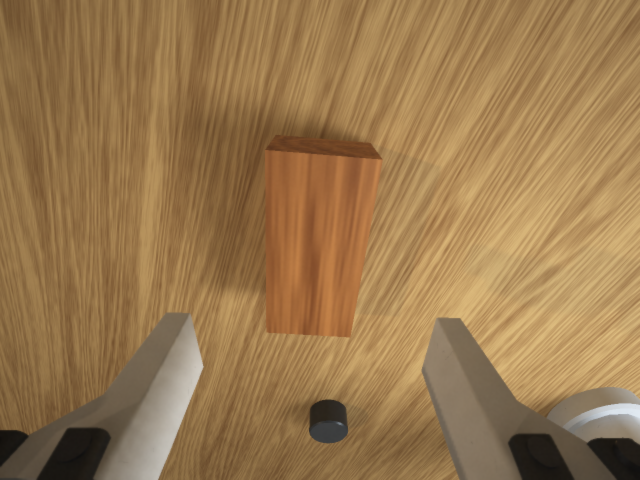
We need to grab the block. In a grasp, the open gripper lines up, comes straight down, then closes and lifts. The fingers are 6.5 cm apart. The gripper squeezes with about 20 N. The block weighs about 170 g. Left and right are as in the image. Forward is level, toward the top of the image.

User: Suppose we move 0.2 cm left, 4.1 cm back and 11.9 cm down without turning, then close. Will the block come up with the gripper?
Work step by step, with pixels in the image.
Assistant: Open fingertips: (267, 249) and (361, 251)
Their height above the table: 1.1 cm
Way in: clear.
The fingers overlap it by 3.0 cm from their tips.
Width at the pads: 5.9 cm
Once gripped, the pads press on it head-on.
Weight: about 170 g
Center of mass: (315, 242), 1.2 cm horizontally from the middle of where it's gripped
The pads can hold that.
Answer: Yes

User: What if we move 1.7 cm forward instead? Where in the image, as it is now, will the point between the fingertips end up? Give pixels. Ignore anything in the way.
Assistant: (311, 296)

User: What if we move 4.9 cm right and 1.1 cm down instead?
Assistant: (471, 316)

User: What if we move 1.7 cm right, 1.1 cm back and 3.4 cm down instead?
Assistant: (357, 296)

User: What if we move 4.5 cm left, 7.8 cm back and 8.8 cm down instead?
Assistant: (249, 322)
